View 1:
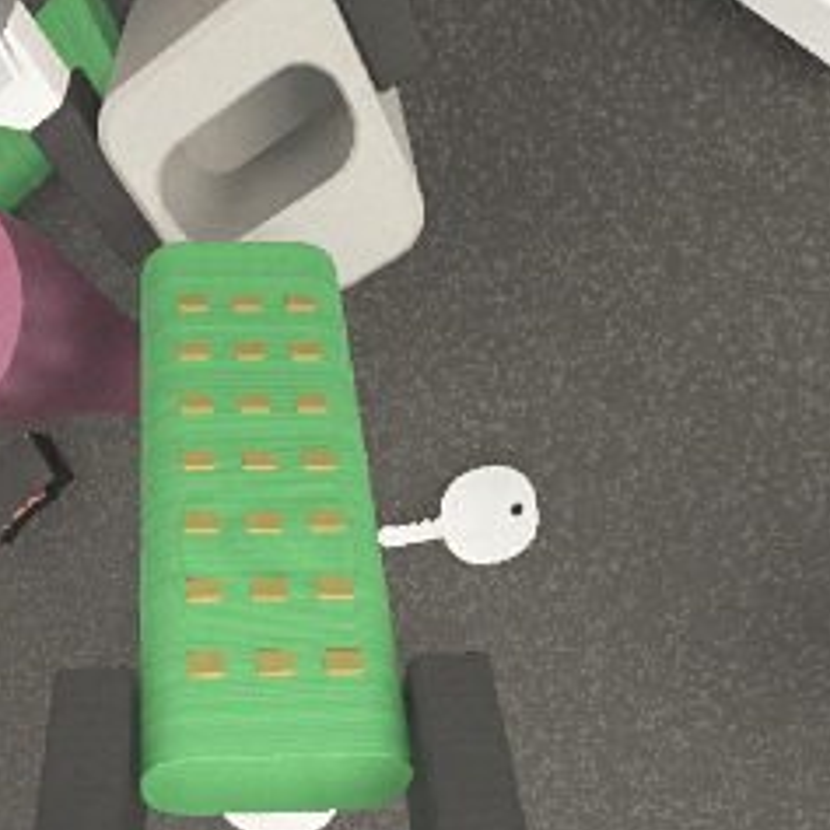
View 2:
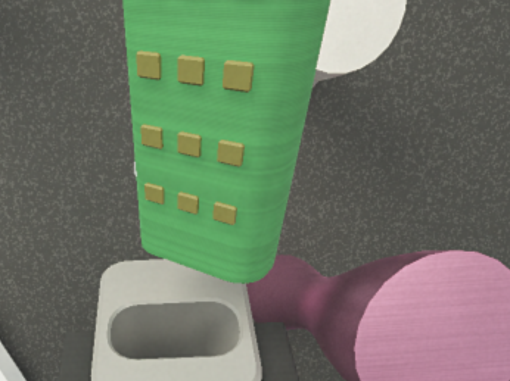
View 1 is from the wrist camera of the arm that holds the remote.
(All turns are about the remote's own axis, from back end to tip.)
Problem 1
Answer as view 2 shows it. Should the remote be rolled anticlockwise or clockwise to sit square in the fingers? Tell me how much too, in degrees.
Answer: 5.0 degrees anticlockwise

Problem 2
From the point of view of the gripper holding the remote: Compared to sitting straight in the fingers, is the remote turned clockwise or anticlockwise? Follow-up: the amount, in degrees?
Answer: 5.0 degrees clockwise

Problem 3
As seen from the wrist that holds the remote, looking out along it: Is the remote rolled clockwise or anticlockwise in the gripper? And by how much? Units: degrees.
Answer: 5.0 degrees clockwise

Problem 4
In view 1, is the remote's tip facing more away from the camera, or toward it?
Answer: away
